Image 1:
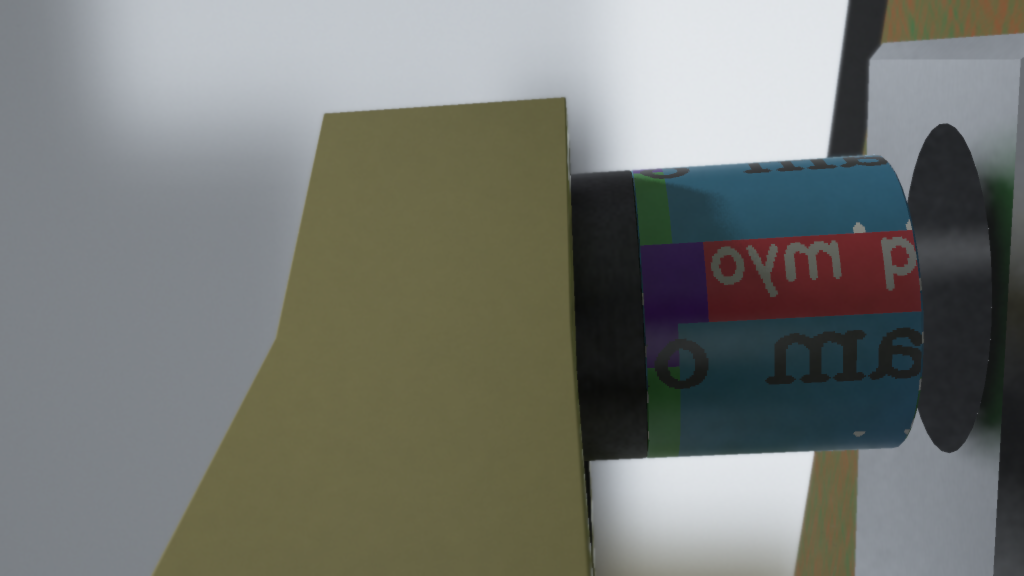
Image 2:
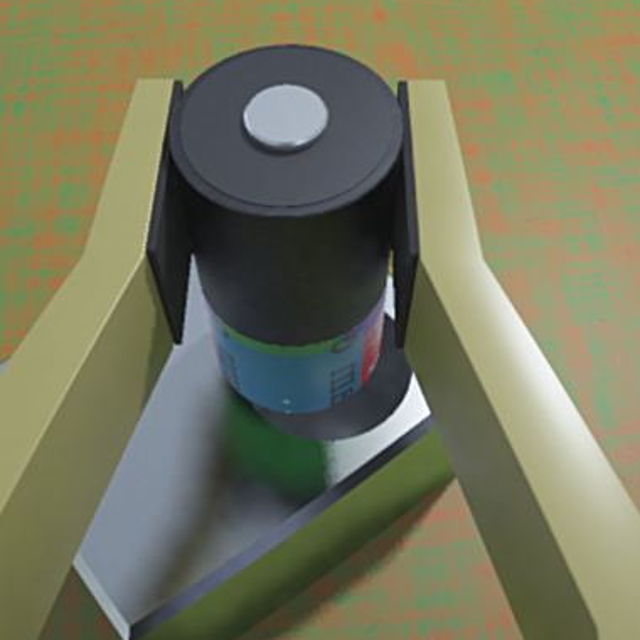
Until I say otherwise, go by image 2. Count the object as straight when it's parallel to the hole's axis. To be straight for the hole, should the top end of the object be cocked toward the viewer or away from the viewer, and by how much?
Away from the viewer, 3°
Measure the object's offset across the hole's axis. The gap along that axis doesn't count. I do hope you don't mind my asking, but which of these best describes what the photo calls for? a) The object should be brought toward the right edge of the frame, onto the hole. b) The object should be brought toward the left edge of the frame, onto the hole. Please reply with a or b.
a
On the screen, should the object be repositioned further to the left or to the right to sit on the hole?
It should be repositioned further to the right.
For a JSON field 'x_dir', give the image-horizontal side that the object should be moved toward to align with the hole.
right
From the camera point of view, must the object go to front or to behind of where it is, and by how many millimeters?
To front, 2 mm
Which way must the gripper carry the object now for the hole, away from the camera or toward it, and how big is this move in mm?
Toward the camera, 2 mm.
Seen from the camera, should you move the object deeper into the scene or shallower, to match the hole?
Shallower
